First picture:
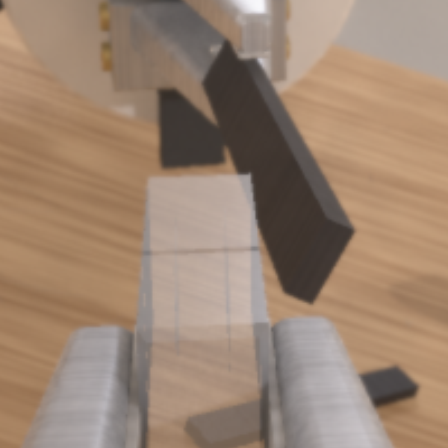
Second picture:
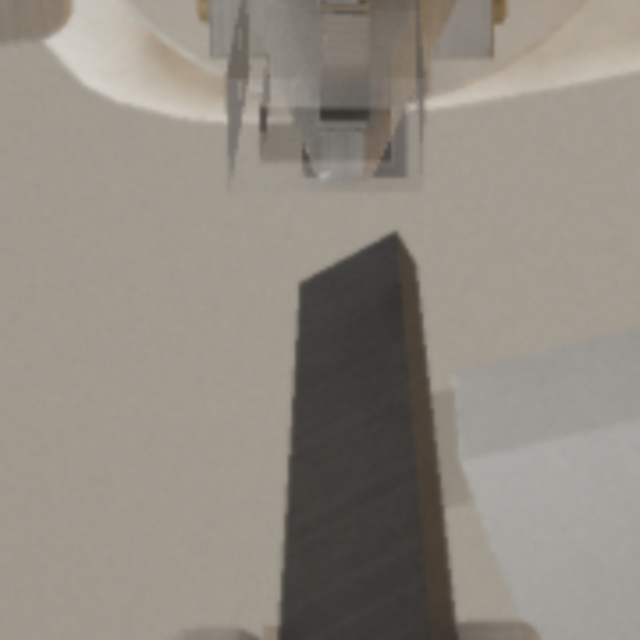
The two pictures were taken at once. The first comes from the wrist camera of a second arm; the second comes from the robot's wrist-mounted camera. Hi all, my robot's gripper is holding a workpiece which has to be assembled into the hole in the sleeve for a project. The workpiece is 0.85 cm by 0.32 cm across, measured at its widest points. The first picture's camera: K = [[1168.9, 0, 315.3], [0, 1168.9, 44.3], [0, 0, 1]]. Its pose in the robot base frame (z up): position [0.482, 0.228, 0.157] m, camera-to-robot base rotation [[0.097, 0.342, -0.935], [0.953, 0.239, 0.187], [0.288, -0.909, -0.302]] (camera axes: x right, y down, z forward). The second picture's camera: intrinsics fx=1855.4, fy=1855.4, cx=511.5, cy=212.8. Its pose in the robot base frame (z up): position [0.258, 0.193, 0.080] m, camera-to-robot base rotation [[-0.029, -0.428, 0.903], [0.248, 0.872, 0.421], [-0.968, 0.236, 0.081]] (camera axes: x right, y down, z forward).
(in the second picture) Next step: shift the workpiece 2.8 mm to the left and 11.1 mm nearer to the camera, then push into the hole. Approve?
No. Swing the workpiece's rear end 7° further from the camera, pivoting on its tip. Turn it 29° clockwise, as seen from its rear end. Then make that move, and guide it straight in.
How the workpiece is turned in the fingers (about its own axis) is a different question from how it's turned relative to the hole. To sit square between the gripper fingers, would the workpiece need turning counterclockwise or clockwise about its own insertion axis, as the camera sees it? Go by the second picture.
Clockwise
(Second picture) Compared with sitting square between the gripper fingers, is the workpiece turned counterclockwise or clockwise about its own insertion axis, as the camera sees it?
Counterclockwise
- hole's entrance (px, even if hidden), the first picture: (201, 247)
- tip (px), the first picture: (319, 262)
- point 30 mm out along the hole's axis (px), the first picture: (198, 127)
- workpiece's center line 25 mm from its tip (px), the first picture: (272, 162)
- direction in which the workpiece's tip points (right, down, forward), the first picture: [0.22, 0.29, -0.93]
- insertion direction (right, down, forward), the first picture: [0.10, 0.30, -0.95]
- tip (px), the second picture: (358, 273)
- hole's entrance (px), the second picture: (326, 136)
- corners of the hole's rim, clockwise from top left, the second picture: (259, 108), (391, 108), (391, 163), (261, 163)
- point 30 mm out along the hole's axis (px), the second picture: (314, 328)
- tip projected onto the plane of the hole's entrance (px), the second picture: (358, 269)
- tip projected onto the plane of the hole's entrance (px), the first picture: (320, 265)
